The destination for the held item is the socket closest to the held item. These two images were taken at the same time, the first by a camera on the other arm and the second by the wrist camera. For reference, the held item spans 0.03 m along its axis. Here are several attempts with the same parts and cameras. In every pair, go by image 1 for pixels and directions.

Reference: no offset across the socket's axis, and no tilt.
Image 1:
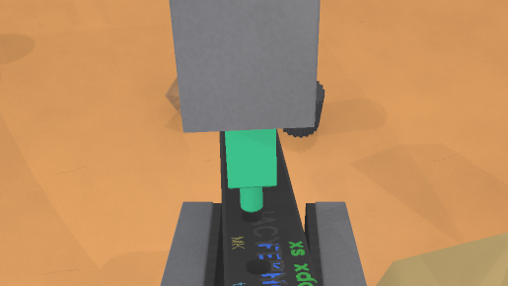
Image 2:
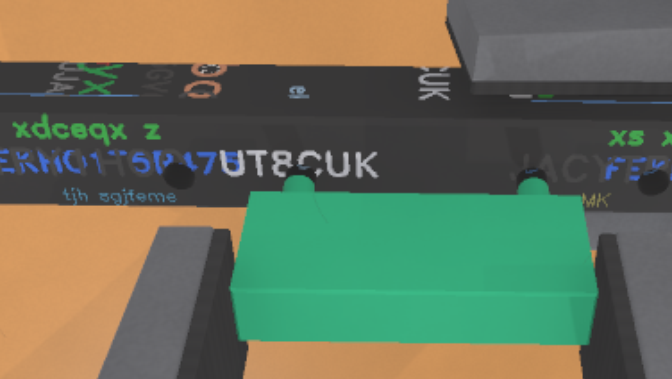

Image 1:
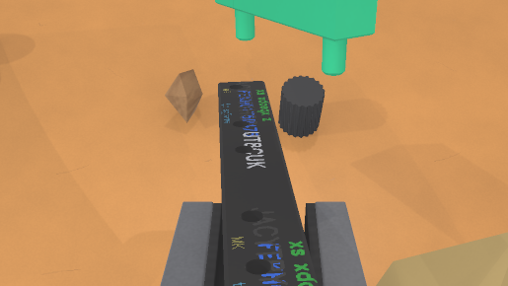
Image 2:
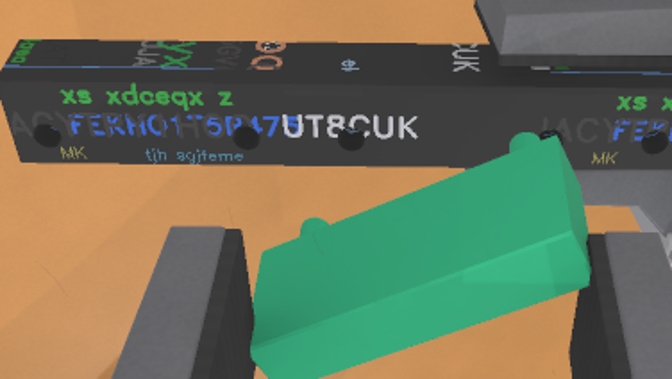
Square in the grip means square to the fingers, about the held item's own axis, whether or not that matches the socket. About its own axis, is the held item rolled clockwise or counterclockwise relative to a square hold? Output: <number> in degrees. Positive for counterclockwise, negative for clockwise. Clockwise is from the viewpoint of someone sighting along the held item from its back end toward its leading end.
26.7
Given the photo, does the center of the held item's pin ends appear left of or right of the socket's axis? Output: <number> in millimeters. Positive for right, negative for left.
9.3
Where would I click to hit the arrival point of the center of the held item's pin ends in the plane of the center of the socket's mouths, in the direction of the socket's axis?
(284, 166)
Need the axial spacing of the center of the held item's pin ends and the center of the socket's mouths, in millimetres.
27.8 mm

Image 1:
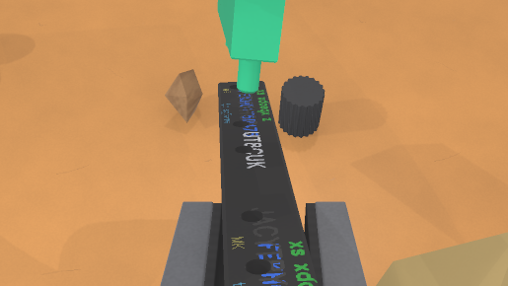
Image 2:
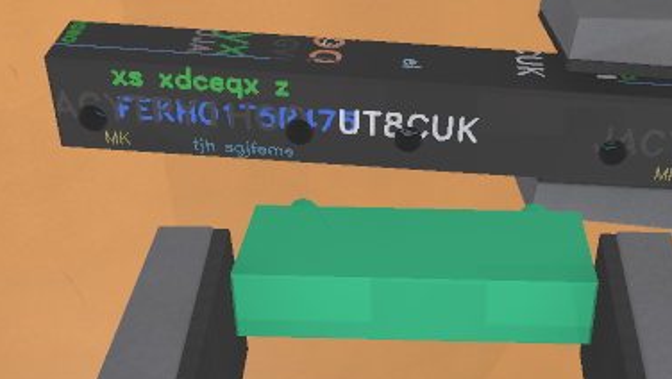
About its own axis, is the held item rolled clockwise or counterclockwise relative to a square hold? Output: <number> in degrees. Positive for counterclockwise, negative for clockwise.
-0.2
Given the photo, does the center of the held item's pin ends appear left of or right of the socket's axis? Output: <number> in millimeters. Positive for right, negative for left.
-0.8
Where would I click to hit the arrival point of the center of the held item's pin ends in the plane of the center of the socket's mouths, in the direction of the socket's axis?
(243, 153)
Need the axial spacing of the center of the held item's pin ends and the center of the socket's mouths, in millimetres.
22.8 mm

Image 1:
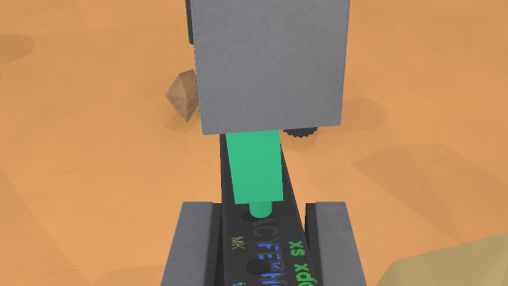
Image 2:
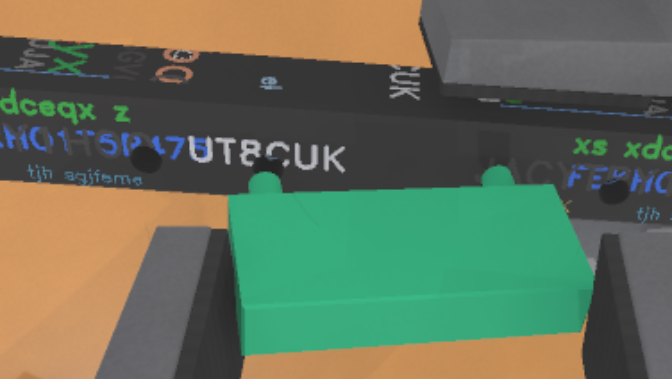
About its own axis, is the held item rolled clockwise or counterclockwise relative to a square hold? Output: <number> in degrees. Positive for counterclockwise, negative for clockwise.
-7.3
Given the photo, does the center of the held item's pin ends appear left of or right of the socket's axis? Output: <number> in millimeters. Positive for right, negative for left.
2.8
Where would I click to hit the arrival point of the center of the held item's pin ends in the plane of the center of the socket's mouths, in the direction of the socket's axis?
(258, 178)
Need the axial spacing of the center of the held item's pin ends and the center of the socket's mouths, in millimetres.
4.6 mm
